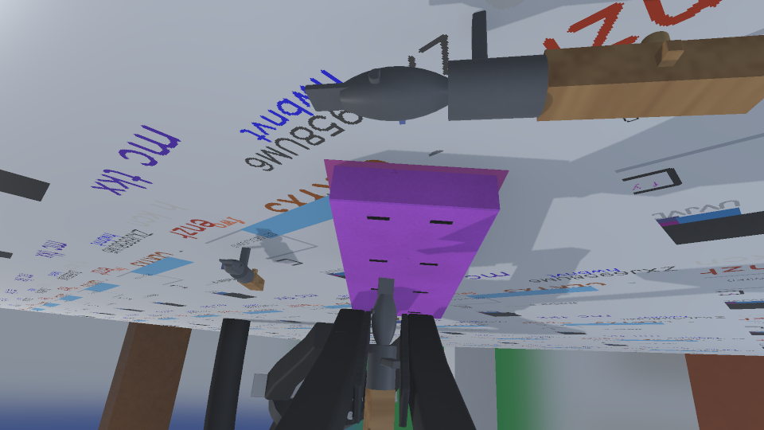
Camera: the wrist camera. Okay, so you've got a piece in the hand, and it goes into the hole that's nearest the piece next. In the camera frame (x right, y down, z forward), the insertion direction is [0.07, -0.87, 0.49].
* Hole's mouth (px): (378, 260)
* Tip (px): (386, 278)
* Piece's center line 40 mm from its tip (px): (379, 409)
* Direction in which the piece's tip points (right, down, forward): [0.06, -0.96, 0.26]
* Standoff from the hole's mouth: 7.3 mm
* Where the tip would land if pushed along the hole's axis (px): (387, 258)
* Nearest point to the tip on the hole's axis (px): (376, 280)
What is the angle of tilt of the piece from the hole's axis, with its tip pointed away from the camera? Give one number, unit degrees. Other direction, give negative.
-14
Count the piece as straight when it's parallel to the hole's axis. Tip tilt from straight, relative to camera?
14° toward the camera.
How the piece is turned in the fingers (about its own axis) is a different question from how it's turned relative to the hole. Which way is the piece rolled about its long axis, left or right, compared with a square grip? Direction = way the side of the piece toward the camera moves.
Right
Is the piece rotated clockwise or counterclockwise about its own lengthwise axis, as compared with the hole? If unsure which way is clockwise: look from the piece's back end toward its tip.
Clockwise
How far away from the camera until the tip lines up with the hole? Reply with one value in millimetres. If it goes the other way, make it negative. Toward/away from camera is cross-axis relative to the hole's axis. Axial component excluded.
3.0
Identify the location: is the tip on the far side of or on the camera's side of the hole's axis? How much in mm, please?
Camera's side, 3.0 mm
